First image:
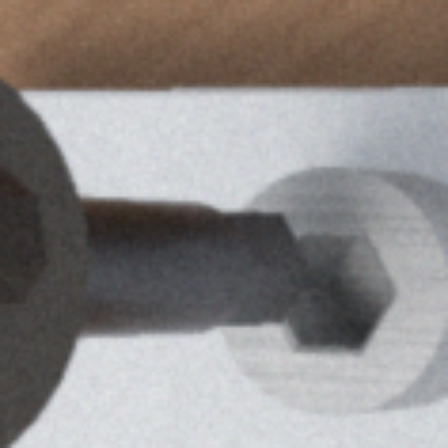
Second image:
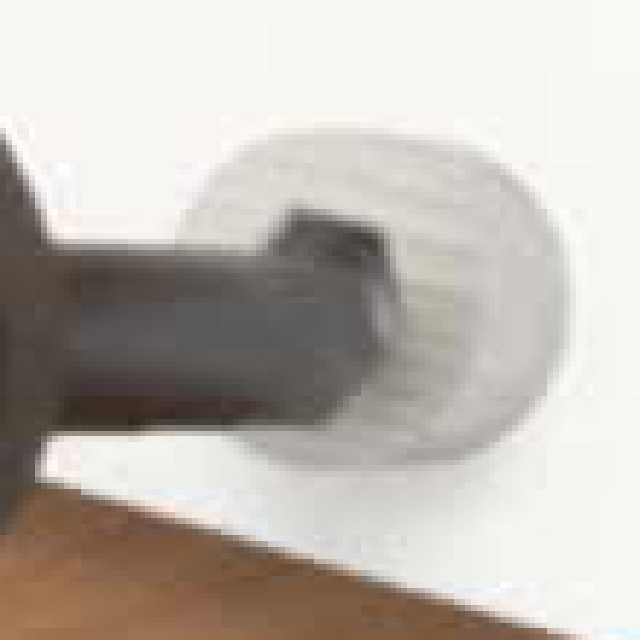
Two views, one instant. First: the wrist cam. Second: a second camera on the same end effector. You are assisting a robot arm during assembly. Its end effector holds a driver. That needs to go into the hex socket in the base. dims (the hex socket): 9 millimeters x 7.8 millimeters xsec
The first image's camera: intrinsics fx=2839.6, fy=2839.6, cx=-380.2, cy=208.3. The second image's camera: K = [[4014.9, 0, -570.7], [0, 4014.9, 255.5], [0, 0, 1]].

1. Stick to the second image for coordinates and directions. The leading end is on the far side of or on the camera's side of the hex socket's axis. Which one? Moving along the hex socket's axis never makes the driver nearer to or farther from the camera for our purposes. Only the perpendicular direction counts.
camera's side
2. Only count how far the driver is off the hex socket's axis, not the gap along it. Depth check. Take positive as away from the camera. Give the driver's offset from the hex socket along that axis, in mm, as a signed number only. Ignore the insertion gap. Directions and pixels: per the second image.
-2
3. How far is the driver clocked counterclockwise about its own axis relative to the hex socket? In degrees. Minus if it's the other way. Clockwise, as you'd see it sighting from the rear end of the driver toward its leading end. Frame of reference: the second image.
1
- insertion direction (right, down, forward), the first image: [0.61, 0.02, 0.79]
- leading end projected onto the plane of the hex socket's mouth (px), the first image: (293, 268)
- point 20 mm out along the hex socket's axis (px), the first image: (198, 292)
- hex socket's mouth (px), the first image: (328, 291)
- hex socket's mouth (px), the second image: (317, 298)
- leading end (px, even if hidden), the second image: (306, 339)
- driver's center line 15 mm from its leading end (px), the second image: (161, 338)
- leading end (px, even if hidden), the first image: (255, 268)
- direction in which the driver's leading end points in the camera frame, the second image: [0.61, 0.02, 0.79]
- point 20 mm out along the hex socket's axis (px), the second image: (127, 293)
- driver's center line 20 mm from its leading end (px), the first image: (116, 267)
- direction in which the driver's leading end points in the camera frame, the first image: [0.61, 0.02, 0.79]
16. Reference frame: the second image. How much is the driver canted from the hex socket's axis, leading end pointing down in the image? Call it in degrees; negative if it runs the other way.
0
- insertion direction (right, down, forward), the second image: [0.61, 0.02, 0.79]
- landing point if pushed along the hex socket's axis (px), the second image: (359, 339)
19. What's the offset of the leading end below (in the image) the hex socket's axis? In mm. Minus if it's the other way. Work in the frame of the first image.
-2
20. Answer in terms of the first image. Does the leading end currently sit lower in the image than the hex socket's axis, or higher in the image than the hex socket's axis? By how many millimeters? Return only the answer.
2 mm higher
